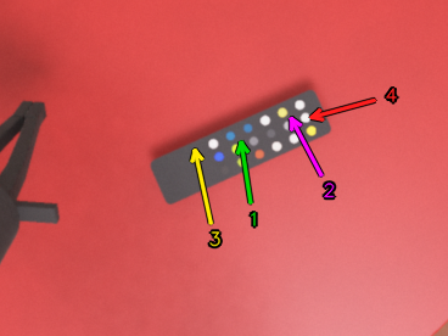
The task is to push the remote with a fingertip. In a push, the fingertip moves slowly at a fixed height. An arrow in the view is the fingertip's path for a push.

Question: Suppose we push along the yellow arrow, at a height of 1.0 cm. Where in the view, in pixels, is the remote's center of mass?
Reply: [241, 146]

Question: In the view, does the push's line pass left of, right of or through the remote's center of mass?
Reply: Left of it

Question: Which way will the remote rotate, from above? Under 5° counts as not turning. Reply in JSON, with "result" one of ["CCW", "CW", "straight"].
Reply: {"result": "CW"}
